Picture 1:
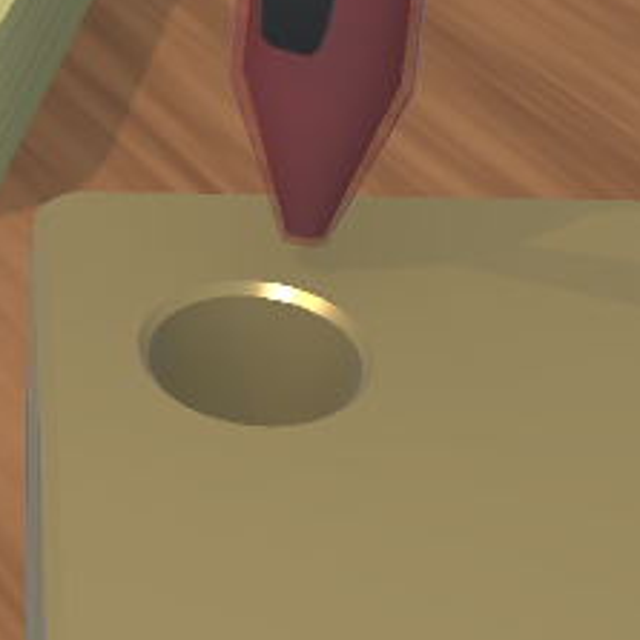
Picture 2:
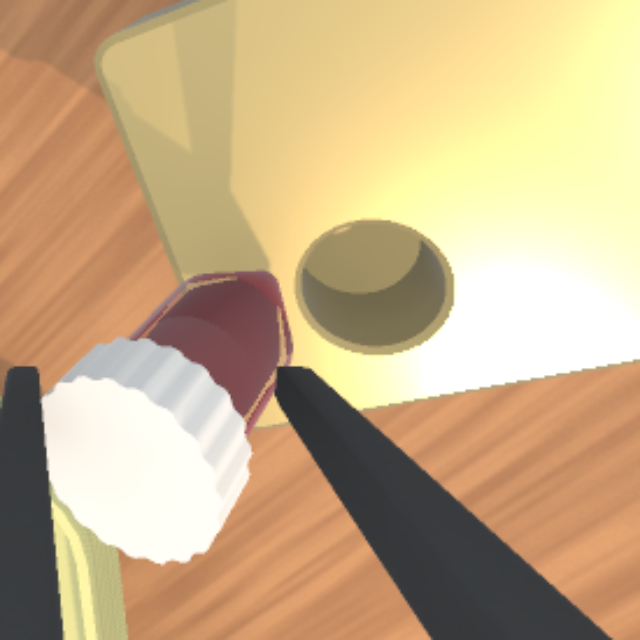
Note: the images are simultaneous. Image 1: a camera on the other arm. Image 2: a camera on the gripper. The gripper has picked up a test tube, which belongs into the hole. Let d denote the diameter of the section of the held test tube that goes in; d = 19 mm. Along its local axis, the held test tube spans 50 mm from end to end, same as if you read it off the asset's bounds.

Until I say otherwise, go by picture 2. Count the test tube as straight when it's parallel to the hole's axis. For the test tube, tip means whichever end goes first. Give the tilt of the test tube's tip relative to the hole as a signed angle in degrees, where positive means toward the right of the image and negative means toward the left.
+19°
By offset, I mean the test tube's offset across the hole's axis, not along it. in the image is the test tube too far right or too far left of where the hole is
too far left
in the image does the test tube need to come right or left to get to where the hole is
right
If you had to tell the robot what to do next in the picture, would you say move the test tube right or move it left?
I'd say move it right.
